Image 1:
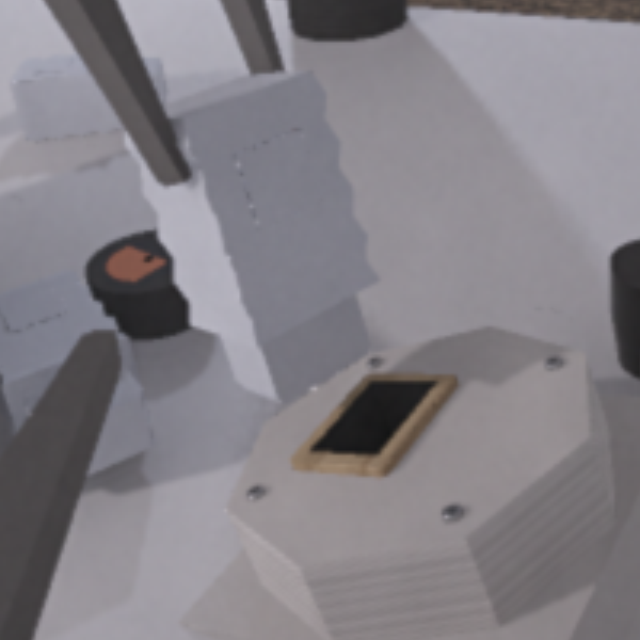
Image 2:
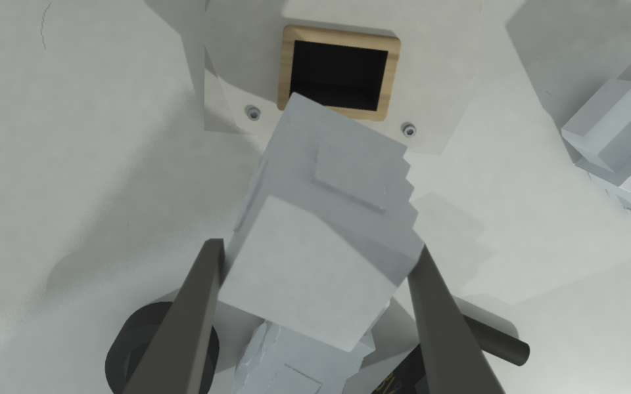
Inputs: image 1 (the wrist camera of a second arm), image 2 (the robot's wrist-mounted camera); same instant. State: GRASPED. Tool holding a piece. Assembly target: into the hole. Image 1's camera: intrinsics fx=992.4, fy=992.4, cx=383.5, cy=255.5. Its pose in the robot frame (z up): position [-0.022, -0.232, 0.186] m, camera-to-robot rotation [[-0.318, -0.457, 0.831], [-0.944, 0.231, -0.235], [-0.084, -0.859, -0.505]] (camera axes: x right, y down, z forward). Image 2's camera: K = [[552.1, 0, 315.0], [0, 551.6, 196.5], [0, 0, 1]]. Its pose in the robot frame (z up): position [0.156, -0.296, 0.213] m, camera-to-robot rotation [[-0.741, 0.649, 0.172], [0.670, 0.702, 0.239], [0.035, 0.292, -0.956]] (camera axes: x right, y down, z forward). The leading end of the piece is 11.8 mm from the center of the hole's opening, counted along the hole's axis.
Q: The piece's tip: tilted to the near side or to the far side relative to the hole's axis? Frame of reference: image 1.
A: Near side
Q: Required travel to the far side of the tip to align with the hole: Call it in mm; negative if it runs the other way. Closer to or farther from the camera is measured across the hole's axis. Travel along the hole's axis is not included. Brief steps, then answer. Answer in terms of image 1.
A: Image 1: tip at [306, 372], hole at [374, 416]
Image 2: tip at [329, 138], hole at [337, 77]
Let g be the gap along the axis, d the offset away from image 1's camera, and s the offset to the right in image 1
s ≈ -10.8 mm
In image 1 it looks 15.8 mm out along the axis: 0.88 g + 0.48 d + 0.01 s = 15.8
In image 2 it looks -4.2 mm across the axis (right is positive): -0.85 d - 0.53 s = -4.2
Solving: g = 11.7 mm, d = 11.7 mm
Answer: -11.7
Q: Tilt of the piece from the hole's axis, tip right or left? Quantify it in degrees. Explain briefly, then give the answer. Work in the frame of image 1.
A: Tip at [306, 372]
50 mm back along its center line: [243, 178]
If it were straight, that would be at [227, 186]
The difference has a component of 17.7 px right
At about 4.47 px/mm, that's 17.7 / 4.47 = 4.0 mm
Its rear end leans asin(4.0 / 50) = 5° that way, so its tip points left
Answer: Left, 5 deg
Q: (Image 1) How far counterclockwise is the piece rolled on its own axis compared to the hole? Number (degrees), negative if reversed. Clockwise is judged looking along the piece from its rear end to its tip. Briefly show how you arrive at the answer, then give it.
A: Across its tip, its midline runs from [264, 396] to [346, 349]
Matched to the hole, that would run from [275, 398] to [335, 348]
So it's rolled about 19° clockwise
Answer: -19
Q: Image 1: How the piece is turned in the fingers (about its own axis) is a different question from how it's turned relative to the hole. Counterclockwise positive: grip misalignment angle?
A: -25°
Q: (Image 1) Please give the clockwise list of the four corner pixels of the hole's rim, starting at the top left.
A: [370, 380], [438, 381], [377, 456], [306, 451]
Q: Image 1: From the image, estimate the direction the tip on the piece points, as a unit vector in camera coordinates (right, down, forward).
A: [0.26, 0.91, 0.31]
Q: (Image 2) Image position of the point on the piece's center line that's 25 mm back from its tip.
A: [325, 176]
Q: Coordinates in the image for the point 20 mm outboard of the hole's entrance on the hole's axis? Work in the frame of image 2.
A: [339, 102]
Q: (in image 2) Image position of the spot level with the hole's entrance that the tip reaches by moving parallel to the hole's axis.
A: [328, 121]
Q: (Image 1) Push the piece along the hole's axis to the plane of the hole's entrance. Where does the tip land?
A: [323, 412]
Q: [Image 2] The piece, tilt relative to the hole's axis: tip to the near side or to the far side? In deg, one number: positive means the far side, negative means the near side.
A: 3
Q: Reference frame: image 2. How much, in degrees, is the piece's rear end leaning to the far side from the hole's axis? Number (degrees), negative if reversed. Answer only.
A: -3
